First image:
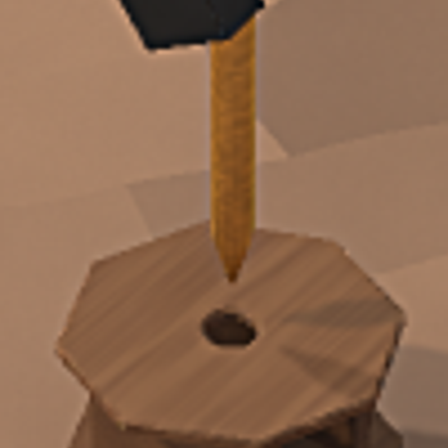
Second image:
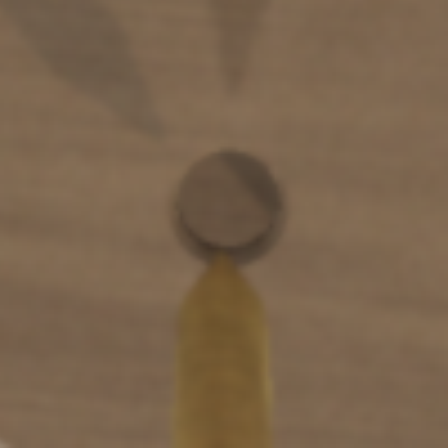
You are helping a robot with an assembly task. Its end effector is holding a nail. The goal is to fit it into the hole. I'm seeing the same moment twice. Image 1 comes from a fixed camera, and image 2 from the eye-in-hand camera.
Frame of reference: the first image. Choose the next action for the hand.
It's lined up and straight, so slide it straight in.
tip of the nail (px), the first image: (232, 282)
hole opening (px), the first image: (232, 327)
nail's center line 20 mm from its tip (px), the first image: (232, 142)
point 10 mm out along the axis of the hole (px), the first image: (232, 259)
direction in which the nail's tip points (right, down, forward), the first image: [-0.01, 0.78, 0.63]
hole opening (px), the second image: (228, 206)
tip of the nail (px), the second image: (221, 259)
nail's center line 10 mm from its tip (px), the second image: (222, 347)
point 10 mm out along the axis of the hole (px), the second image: (229, 286)
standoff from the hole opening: 6.3 mm
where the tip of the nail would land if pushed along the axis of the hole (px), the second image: (221, 209)
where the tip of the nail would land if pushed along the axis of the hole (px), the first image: (232, 325)

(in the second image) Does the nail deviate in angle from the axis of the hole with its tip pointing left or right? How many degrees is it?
0.1 deg left
